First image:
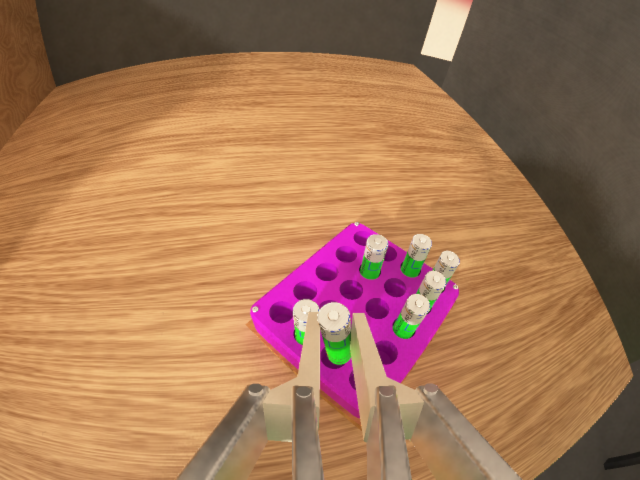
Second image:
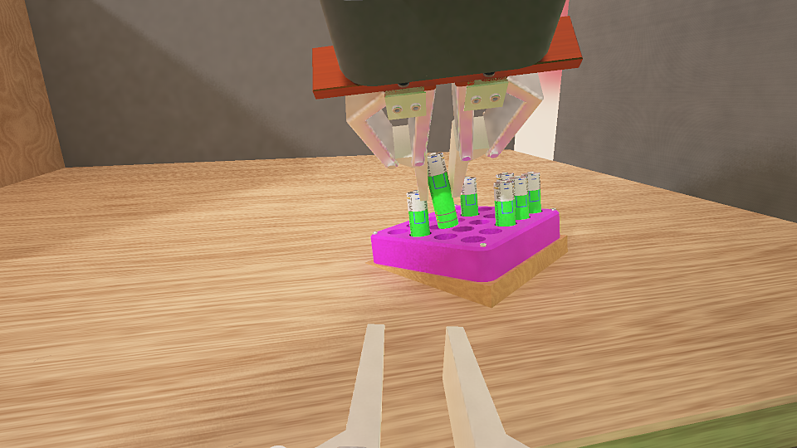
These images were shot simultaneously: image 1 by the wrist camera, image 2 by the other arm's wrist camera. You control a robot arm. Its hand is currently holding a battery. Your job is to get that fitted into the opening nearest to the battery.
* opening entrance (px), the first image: [334, 356]
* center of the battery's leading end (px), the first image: [339, 353]
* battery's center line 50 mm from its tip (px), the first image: [333, 316]
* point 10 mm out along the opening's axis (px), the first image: [335, 350]
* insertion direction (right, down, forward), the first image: [-0.04, 0.67, 0.75]
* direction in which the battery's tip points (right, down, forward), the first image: [0.10, 0.65, 0.76]
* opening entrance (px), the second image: [445, 236]
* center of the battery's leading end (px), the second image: [448, 225]
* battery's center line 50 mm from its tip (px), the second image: [432, 155]
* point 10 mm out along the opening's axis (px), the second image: [444, 222]
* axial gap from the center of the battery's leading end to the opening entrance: 8 mm
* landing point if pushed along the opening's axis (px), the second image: [449, 236]
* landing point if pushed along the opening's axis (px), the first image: [338, 357]
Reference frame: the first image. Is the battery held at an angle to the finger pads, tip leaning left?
no
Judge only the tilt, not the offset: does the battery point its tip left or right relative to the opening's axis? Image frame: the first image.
right
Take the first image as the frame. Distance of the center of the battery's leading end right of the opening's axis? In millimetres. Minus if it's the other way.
3
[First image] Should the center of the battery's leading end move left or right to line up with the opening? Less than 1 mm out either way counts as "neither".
left
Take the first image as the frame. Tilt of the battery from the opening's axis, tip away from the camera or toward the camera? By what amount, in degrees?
away, 3°
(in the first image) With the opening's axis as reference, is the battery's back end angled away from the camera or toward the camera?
toward
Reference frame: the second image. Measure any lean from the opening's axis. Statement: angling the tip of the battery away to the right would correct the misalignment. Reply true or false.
false
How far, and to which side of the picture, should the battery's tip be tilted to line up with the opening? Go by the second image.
8° to the left
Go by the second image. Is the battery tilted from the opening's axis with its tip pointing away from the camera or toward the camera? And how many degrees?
away, 2°
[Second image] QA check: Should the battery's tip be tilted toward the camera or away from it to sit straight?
The tip should be tilted 2° toward the camera.
